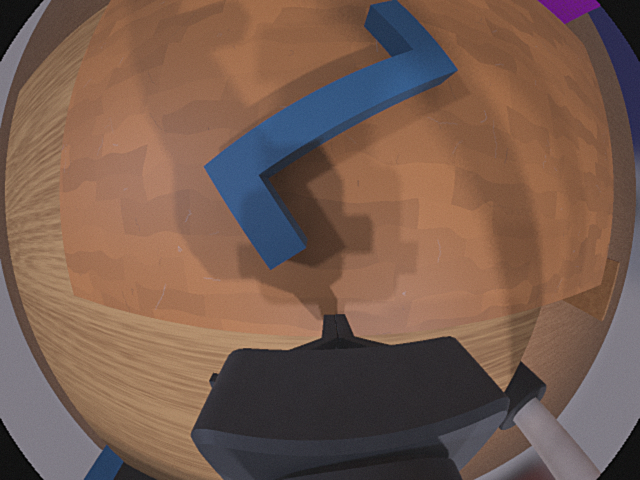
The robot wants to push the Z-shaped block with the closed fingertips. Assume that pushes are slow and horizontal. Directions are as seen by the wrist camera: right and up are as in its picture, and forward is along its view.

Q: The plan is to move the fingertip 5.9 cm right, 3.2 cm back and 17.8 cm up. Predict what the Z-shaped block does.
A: It slides, and turns counterclockwise by about 15° (seen from above).

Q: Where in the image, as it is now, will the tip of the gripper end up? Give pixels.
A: [425, 40]
